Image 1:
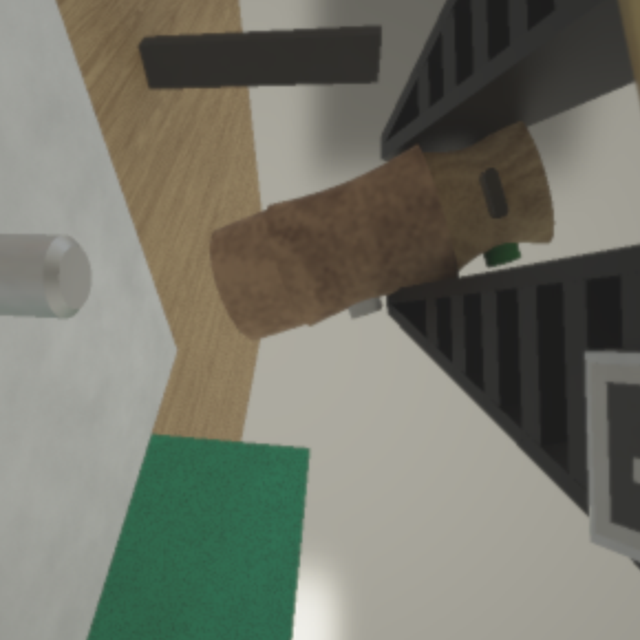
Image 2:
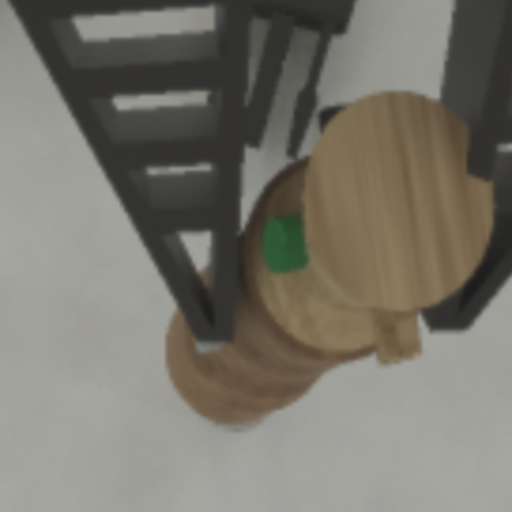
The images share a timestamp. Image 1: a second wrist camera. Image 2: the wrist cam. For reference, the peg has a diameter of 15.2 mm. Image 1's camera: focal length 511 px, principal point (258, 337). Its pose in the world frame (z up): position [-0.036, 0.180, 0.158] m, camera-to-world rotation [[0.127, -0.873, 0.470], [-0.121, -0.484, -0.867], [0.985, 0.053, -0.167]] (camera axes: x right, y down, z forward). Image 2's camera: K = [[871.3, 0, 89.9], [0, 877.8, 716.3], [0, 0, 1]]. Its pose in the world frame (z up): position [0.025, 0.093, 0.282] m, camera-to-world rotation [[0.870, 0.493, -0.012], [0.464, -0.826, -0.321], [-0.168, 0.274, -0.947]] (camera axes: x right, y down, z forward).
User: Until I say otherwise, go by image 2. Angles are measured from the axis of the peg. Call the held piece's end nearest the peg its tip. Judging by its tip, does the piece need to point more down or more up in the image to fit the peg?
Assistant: up
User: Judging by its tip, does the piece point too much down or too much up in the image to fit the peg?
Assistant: down
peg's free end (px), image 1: (76, 277)
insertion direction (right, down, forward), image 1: [-0.98, -0.05, 0.17]
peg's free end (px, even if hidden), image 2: (234, 347)
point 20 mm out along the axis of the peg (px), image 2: (232, 332)
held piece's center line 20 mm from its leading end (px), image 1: (343, 247)
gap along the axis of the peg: 29.2 mm
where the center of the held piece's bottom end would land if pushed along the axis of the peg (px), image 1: (87, 279)
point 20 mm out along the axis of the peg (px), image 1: (181, 281)
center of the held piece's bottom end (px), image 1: (237, 285)
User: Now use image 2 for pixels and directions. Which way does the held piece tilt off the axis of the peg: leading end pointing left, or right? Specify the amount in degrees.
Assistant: 20° left
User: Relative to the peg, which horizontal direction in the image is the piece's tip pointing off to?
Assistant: Left
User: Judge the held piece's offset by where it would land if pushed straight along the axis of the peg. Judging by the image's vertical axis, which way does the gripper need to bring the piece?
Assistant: Up
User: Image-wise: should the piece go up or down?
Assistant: Up
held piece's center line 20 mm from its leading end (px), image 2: (283, 307)
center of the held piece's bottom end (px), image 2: (231, 352)
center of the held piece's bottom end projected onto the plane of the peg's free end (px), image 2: (234, 371)
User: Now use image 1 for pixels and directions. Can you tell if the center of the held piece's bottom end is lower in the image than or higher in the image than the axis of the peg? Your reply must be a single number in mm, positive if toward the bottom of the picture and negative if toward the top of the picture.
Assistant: +0.3
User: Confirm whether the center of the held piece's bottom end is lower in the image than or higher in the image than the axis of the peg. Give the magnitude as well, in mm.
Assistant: 0.3 mm lower
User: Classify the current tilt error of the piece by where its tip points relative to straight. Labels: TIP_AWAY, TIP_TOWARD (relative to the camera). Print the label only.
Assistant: TIP_AWAY
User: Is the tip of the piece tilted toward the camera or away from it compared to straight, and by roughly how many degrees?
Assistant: Away from the camera, 8°
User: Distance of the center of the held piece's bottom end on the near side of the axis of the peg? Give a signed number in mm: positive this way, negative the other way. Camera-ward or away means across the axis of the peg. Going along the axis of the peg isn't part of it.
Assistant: -4.1
